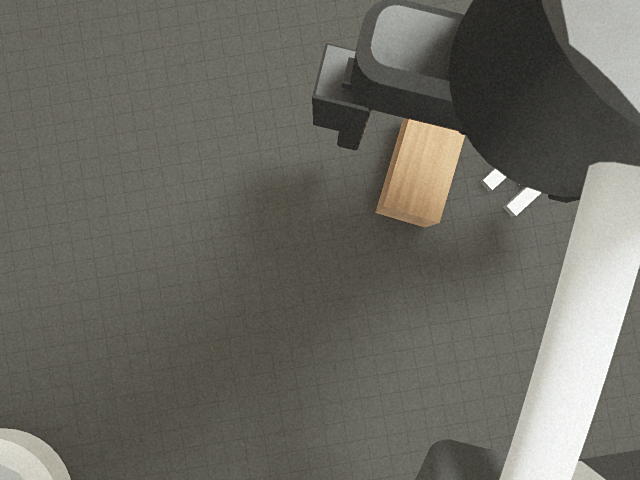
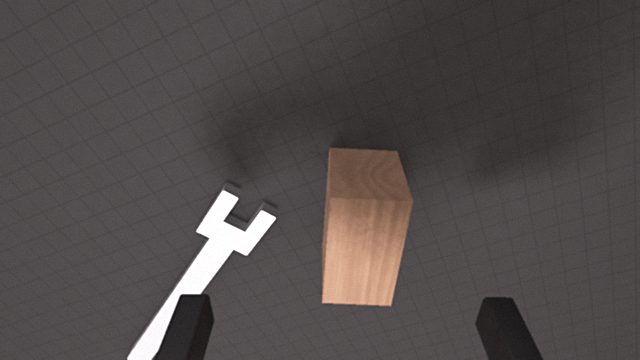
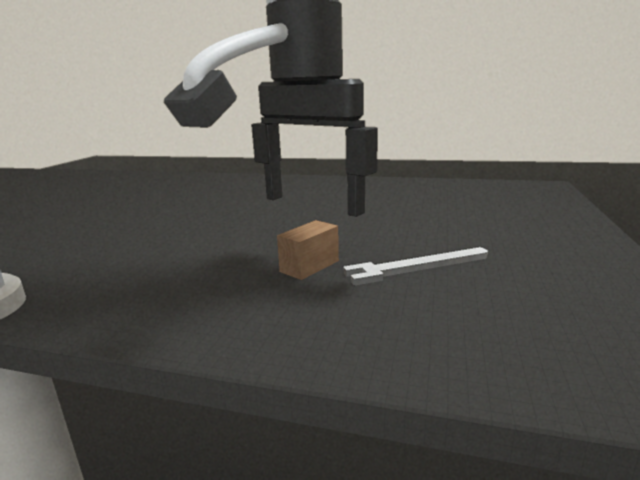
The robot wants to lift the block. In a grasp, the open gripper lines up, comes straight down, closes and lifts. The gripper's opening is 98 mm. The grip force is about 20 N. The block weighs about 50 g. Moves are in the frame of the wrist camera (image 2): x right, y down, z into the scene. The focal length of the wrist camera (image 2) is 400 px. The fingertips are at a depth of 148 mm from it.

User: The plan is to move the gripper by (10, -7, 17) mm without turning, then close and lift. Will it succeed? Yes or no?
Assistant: No

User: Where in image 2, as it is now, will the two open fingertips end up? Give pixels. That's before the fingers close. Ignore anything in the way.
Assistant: (248, 276) and (487, 279)
